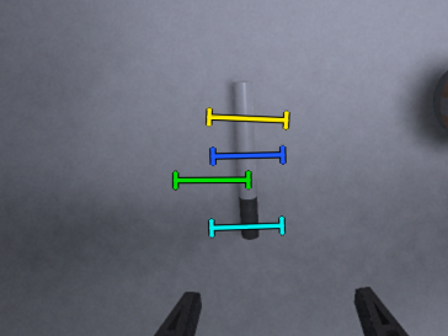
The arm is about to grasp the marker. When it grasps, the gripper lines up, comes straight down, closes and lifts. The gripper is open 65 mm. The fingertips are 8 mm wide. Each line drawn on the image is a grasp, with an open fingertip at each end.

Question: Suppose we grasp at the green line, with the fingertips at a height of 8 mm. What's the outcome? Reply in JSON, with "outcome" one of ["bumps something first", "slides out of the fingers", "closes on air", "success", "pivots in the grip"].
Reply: {"outcome": "bumps something first"}
